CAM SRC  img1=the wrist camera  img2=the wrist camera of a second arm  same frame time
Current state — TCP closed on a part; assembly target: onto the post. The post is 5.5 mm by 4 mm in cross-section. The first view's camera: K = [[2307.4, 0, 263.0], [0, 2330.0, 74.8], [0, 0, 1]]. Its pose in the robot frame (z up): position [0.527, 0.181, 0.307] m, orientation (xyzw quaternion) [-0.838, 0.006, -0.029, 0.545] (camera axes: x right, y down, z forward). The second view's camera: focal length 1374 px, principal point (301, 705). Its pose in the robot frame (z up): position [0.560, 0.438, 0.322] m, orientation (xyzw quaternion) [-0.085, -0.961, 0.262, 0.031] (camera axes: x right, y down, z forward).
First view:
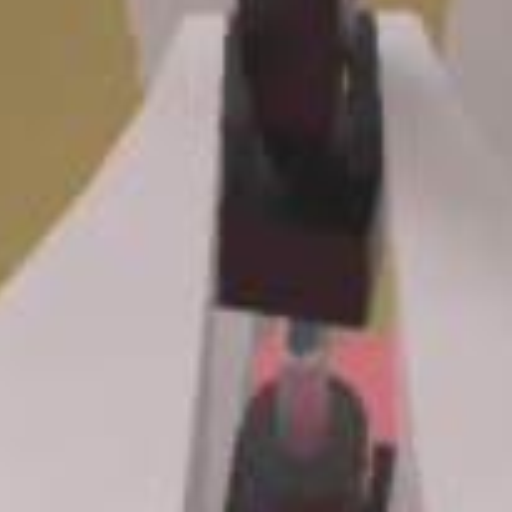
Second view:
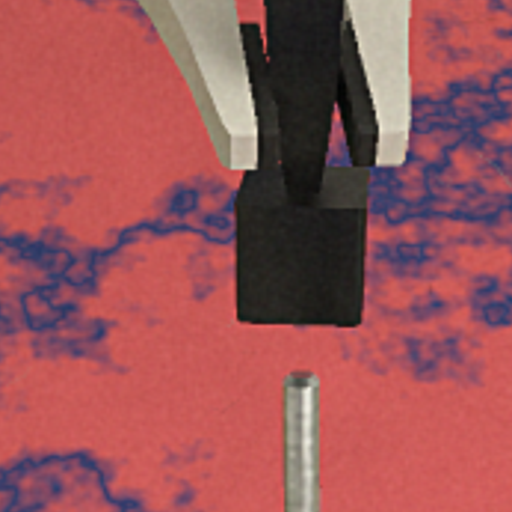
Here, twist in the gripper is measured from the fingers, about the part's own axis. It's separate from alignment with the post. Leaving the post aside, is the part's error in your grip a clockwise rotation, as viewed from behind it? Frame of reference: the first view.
Yes
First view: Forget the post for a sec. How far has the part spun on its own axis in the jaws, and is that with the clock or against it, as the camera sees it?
11.5 degrees with the clock
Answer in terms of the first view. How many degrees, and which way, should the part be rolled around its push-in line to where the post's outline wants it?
3.5° counterclockwise.
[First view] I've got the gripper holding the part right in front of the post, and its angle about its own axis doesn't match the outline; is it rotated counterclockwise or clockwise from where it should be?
It's rotated 3.5° clockwise from where it should be.
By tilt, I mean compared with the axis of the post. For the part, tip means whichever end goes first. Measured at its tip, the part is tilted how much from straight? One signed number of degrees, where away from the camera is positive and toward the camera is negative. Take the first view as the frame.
-10.6°
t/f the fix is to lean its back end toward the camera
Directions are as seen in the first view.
true
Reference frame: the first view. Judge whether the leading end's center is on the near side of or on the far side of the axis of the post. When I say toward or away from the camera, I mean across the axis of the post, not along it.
Far side
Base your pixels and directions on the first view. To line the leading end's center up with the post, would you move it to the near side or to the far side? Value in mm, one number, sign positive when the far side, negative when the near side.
-3.0
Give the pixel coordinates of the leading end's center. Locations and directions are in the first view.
(303, 249)
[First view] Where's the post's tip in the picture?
(302, 332)
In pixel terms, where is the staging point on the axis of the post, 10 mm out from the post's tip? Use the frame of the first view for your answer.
(300, 271)
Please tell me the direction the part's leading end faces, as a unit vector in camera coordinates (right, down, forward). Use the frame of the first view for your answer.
[0.01, 0.69, 0.73]
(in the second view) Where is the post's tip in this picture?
(301, 374)
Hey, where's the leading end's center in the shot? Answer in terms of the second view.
(302, 300)
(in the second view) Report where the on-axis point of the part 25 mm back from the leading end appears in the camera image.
(306, 24)
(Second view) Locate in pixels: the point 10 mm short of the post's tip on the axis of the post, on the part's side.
(300, 274)
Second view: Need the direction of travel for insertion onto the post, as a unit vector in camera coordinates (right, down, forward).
[0.01, 0.90, 0.44]
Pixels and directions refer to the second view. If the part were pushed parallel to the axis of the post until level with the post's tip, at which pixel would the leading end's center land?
(303, 380)
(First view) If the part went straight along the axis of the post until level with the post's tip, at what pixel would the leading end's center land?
(304, 298)
